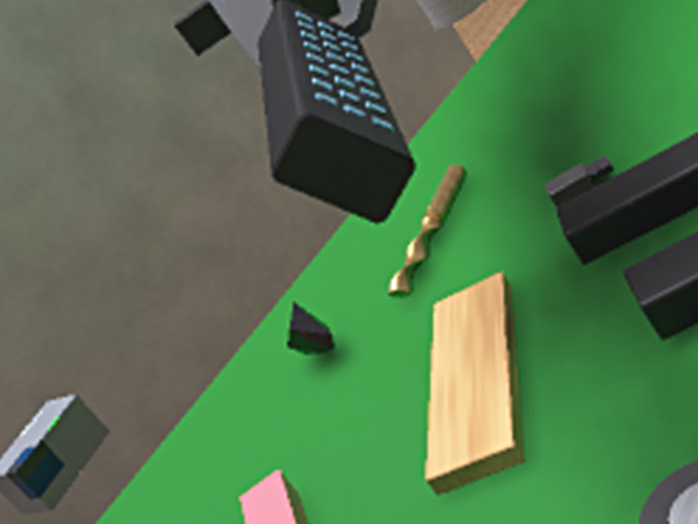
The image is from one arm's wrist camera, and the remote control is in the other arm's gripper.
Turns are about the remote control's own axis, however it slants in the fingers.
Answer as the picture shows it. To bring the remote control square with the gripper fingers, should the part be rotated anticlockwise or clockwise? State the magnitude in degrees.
29.7° clockwise

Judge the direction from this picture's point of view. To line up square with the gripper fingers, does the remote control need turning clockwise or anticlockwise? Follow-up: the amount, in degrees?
29.7° clockwise

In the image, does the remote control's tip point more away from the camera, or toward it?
toward

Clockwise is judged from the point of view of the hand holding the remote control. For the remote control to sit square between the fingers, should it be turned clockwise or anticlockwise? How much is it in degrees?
29.7° anticlockwise

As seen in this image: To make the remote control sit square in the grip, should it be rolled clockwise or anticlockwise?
clockwise
